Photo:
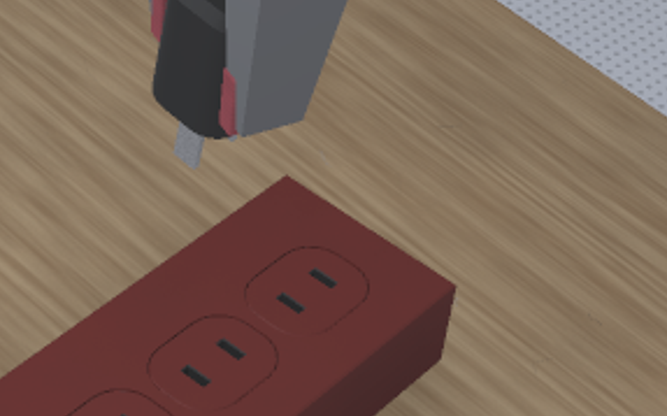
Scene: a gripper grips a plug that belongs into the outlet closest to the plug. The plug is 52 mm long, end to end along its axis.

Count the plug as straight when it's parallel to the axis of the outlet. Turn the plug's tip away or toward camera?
toward
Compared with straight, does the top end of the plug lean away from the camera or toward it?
toward
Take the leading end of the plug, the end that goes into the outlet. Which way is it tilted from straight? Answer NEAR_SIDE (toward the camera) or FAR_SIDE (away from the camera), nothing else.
FAR_SIDE
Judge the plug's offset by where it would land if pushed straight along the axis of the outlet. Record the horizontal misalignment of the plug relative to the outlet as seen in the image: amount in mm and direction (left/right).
6 mm left
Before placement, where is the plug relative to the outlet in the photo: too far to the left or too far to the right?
It's too far to the left.
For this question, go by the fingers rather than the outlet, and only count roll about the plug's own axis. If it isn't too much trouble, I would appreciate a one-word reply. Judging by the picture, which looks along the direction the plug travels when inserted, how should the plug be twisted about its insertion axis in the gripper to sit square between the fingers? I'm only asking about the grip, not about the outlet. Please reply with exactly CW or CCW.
CW
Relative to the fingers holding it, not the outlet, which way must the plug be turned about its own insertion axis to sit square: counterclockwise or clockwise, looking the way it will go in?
Clockwise
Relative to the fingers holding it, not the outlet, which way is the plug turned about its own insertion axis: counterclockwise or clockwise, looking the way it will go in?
Counterclockwise
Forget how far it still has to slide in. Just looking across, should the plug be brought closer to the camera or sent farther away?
closer
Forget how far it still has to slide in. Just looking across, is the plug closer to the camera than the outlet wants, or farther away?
farther away
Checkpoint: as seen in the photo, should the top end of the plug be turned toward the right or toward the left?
left
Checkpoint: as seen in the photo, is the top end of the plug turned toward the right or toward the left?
right
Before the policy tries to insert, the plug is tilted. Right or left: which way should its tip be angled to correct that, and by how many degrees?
Right, 6 degrees
